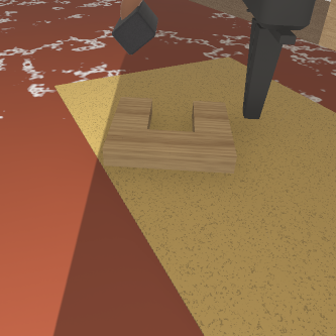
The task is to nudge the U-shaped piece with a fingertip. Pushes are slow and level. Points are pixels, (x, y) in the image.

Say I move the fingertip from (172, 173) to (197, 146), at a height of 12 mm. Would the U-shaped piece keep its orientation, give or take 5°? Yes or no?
No
